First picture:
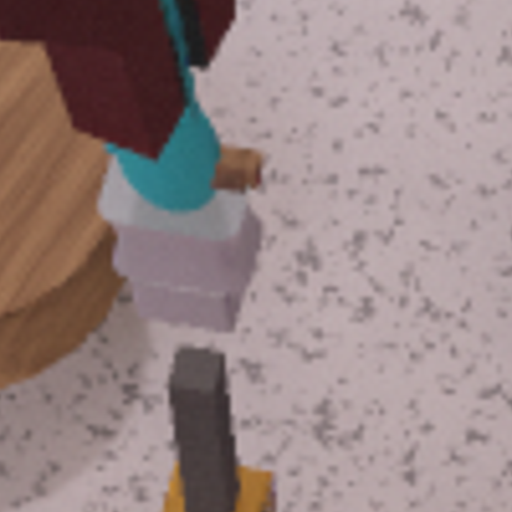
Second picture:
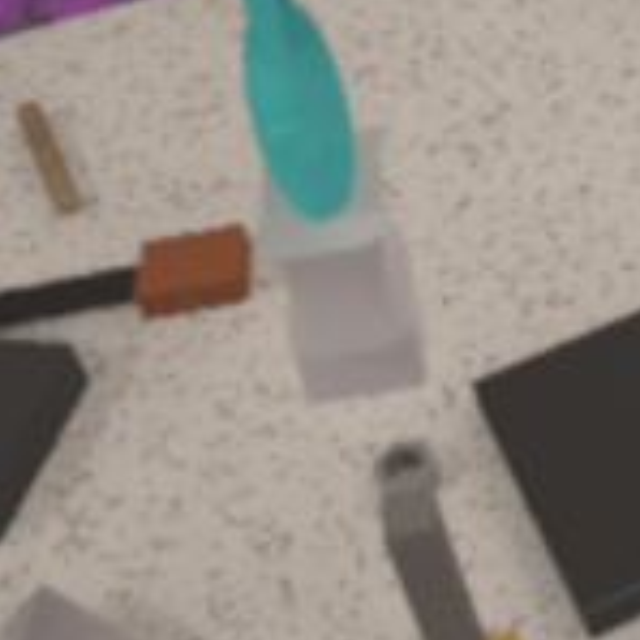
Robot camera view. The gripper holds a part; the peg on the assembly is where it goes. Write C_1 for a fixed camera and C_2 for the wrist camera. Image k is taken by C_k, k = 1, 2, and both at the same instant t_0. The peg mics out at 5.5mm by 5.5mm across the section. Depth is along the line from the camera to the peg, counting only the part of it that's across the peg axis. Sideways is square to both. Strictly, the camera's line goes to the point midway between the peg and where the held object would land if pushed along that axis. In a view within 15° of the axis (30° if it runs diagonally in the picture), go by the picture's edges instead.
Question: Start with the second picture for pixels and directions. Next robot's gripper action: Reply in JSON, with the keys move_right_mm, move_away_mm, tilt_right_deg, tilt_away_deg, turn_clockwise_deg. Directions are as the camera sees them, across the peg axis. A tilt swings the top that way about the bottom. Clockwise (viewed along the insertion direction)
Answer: {"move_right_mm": -1.7, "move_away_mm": -1.7, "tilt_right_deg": -3, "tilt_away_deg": 2, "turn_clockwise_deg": -1}
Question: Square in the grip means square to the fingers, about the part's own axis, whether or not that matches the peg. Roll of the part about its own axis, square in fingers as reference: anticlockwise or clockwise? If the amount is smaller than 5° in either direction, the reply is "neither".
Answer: anticlockwise
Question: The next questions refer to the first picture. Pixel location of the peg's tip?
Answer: x=195, y=368
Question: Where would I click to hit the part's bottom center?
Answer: x=197, y=282
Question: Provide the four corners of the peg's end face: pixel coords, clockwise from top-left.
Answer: x=178, y=343, x=224, y=352, x=213, y=392, x=167, y=384
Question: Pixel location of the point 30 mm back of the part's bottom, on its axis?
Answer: x=169, y=158
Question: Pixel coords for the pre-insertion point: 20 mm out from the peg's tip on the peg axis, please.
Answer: x=184, y=284
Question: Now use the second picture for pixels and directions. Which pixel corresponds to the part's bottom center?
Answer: x=366, y=352
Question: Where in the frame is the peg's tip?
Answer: x=407, y=512
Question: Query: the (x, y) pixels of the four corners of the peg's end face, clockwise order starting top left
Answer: x=380, y=496, x=431, y=485, x=434, y=527, x=381, y=539
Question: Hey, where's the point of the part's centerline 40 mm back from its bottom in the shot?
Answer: x=280, y=42
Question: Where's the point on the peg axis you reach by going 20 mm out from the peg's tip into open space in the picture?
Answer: x=362, y=393
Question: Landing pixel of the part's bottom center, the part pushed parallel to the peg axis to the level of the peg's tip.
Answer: x=418, y=494
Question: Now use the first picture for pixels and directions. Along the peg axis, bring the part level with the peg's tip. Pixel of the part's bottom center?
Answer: x=209, y=381
